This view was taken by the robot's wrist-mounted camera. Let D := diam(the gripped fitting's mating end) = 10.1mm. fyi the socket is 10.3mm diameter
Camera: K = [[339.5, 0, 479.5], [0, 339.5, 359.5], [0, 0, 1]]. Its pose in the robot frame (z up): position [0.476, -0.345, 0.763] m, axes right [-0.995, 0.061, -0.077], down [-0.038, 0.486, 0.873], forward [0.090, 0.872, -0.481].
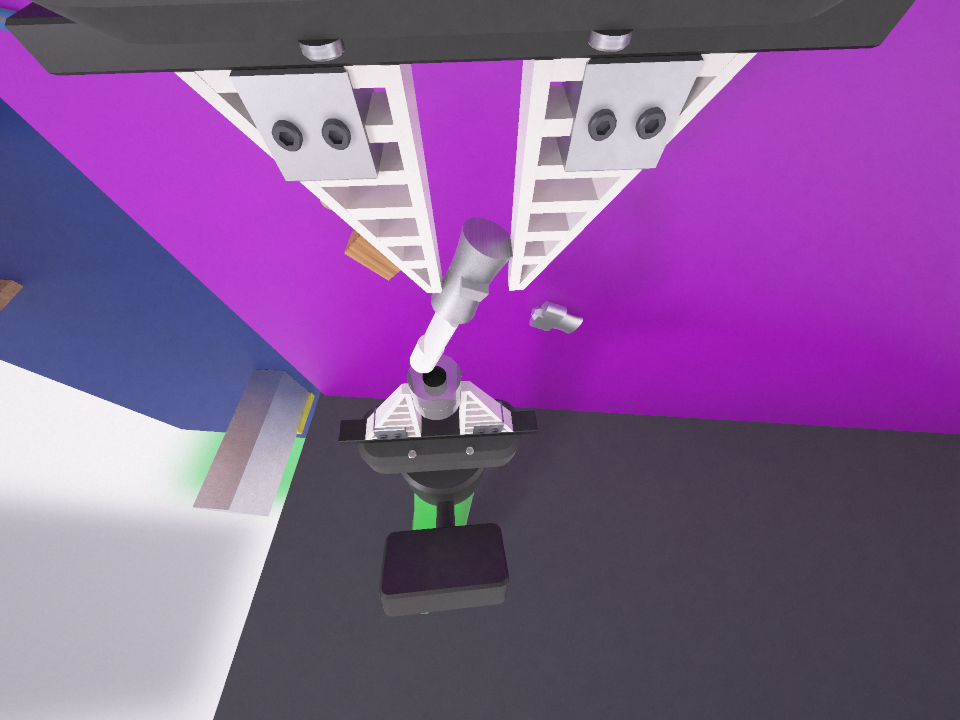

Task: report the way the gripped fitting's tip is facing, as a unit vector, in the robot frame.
[0.45, 0.89, 0.10]

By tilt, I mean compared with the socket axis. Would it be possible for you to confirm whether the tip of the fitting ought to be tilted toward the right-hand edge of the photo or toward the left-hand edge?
It ought to be tilted toward the right-hand edge.

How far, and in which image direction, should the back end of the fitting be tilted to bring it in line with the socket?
20° to the left

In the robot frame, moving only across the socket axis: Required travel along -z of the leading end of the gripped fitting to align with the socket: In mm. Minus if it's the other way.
0.5

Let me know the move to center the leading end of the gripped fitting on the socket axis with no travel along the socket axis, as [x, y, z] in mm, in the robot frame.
[-4.2, 0.5, -0.5]
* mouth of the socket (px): [434, 376]
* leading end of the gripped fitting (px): [422, 362]
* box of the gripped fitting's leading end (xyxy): [410, 352, 433, 373]
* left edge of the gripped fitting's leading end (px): [410, 362]
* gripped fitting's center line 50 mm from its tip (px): [469, 275]
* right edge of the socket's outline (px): [446, 374]
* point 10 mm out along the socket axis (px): [433, 365]
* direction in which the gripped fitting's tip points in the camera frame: [-0.40, 0.50, 0.77]

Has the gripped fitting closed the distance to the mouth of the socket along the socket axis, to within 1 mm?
no
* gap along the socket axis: 12.3 mm
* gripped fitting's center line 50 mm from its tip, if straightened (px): [406, 273]
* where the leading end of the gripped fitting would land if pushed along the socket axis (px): [424, 376]
